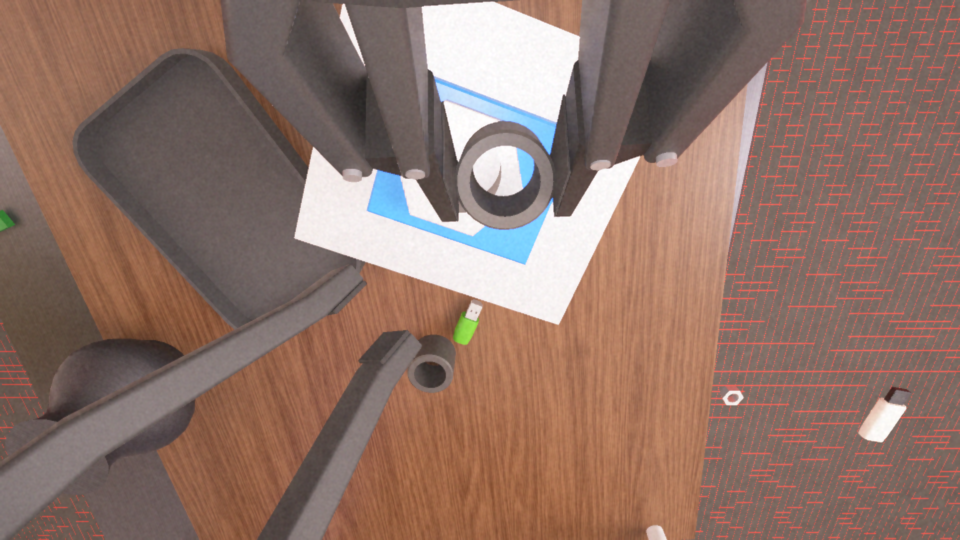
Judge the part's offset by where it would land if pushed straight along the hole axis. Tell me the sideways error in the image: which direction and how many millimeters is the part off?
Right, 16.5 mm
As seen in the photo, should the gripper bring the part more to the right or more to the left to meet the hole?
It should bring it more to the left.
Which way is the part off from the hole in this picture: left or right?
right
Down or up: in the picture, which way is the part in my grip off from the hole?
up
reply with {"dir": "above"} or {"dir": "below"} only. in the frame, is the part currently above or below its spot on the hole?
{"dir": "above"}
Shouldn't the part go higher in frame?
No
